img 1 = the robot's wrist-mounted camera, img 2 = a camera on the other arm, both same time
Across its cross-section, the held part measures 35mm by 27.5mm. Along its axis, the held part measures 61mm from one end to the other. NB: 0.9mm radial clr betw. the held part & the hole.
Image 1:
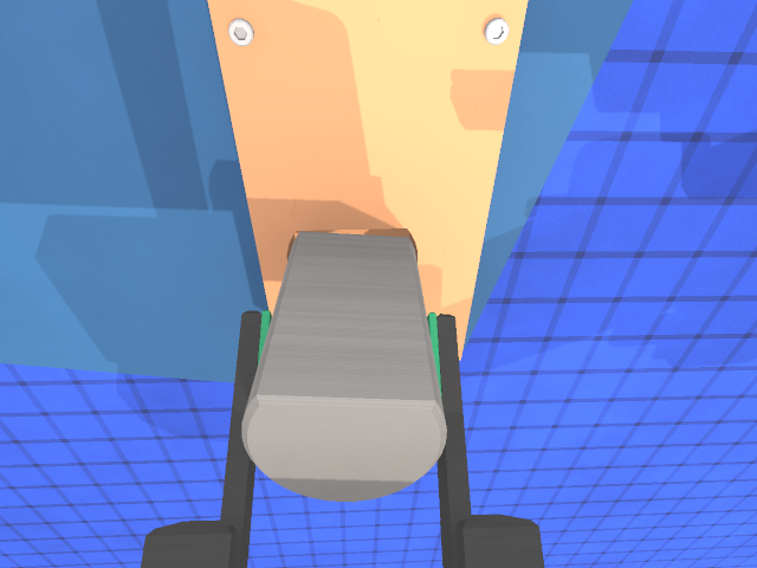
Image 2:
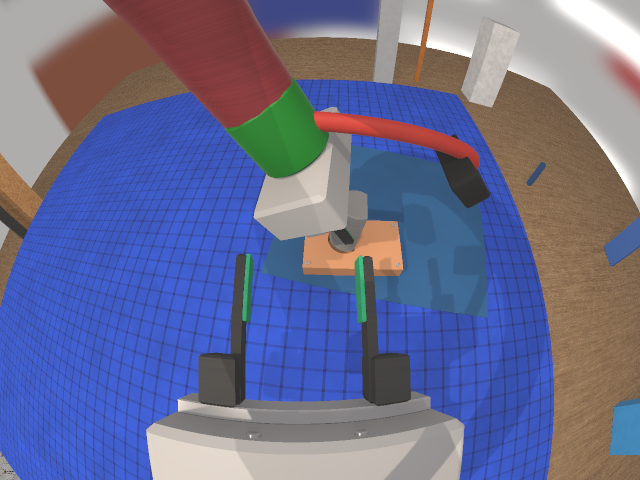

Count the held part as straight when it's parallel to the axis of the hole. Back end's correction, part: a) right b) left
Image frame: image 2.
b

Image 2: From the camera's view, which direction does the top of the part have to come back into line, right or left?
Left

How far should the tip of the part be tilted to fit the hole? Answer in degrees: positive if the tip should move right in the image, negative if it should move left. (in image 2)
+8°

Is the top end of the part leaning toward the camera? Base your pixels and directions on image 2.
No

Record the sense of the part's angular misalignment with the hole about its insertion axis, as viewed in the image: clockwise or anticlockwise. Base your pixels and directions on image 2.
clockwise

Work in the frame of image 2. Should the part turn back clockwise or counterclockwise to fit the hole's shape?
counterclockwise
